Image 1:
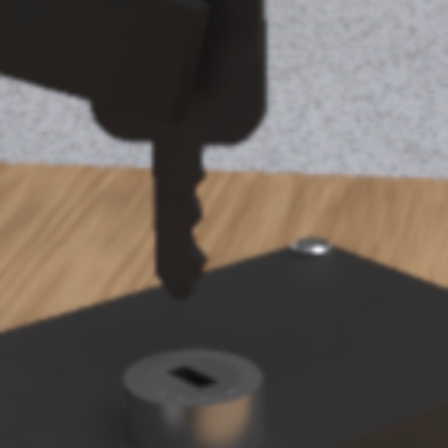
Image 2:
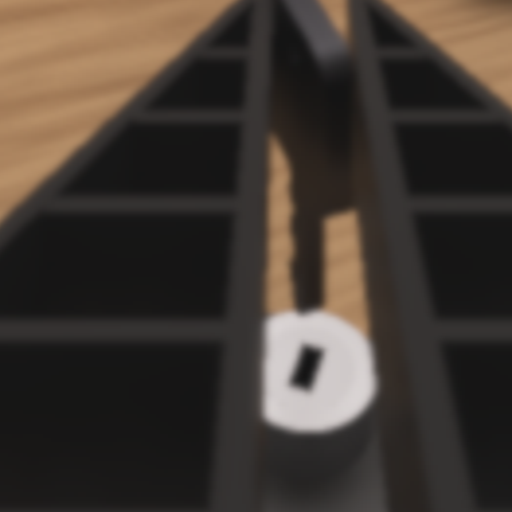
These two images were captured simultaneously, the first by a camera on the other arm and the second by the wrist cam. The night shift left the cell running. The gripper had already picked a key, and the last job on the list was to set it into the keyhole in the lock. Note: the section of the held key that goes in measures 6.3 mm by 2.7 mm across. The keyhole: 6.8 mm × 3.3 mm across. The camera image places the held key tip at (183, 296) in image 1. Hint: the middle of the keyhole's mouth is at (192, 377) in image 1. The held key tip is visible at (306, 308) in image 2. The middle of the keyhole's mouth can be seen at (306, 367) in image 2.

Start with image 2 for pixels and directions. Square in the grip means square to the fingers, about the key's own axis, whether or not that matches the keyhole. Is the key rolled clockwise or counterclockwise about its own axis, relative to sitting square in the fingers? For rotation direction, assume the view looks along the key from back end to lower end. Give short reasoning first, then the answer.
Across its lower end, its midline runs from (295, 311) to (316, 305)
Square in the fingers, that would run from (295, 308) to (317, 308)
So it's rolled about 19° counterclockwise
=> Counterclockwise

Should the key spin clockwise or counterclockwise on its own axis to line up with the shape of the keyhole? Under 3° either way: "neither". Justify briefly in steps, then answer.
Across its lower end, its midline runs from (295, 311) to (316, 305)
Matched to the keyhole, that would run from (295, 306) to (316, 311)
So it's rolled about 36° counterclockwise
=> Clockwise
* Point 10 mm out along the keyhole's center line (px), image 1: (190, 301)
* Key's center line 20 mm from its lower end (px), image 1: (178, 140)
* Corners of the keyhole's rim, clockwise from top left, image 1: (165, 372), (186, 365), (220, 382), (199, 389)
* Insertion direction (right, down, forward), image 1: [0.04, 0.98, 0.21]
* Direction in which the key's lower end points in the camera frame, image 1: [0.04, 0.98, 0.18]
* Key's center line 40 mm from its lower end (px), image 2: (307, 21)
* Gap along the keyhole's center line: 10.3 mm
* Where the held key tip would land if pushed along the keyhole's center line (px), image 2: (303, 377)
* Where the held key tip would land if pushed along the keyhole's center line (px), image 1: (185, 373)
